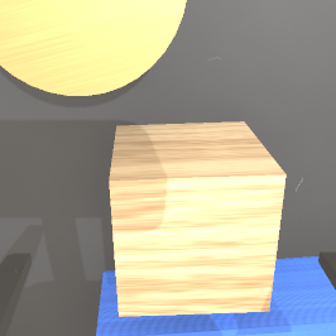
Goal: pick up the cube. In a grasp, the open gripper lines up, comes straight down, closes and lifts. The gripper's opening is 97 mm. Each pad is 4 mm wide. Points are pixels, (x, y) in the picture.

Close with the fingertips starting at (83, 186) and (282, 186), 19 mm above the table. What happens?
It's held firmly, and lifts cleanly.
